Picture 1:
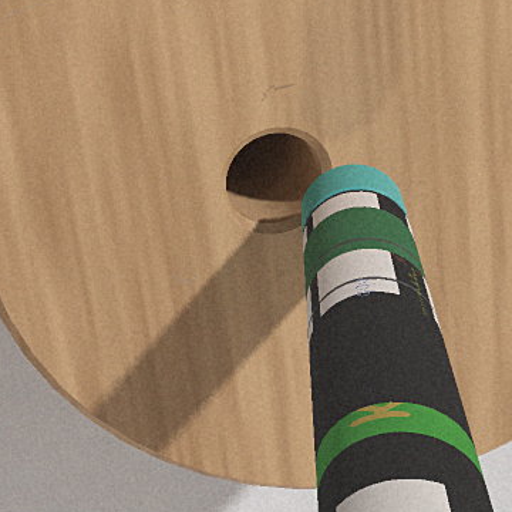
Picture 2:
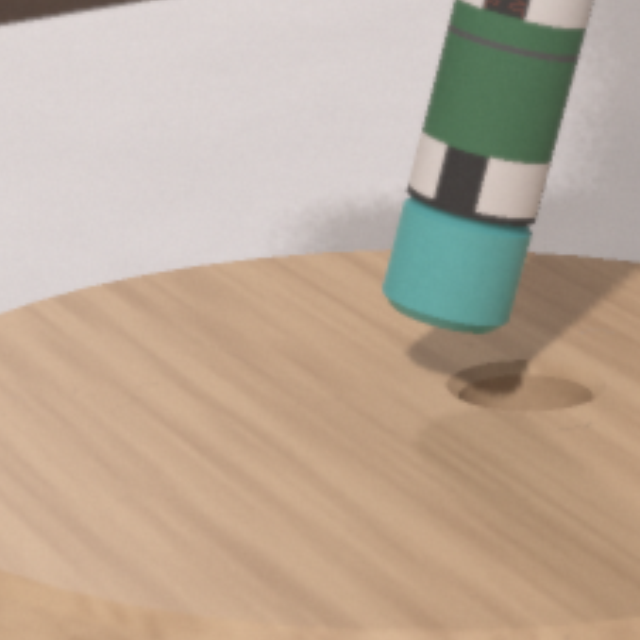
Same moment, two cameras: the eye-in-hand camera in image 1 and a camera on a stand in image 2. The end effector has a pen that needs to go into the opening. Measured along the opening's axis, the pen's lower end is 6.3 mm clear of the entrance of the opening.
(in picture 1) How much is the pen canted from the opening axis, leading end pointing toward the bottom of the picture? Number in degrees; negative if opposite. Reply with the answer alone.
-0.8
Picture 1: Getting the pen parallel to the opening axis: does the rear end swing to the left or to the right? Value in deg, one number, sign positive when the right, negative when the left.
14.8
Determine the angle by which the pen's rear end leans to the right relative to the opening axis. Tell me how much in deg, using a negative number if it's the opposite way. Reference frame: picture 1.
-14.8
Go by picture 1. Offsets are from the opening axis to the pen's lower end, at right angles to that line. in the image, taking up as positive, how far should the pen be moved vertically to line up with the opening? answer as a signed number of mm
+0.9 mm
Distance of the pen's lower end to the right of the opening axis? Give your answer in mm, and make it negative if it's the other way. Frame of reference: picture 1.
6.9
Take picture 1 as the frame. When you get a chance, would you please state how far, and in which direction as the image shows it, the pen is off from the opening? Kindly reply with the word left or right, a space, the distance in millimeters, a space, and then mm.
right 6.9 mm
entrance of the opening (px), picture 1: (275, 181)
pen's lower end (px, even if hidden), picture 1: (351, 207)
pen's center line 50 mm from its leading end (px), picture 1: (390, 438)
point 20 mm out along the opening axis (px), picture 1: (328, 245)
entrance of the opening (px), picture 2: (525, 385)
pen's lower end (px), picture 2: (442, 316)
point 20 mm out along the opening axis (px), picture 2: (527, 150)
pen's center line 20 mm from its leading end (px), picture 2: (503, 80)
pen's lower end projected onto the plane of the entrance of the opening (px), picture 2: (442, 388)
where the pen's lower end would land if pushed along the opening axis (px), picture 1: (333, 189)
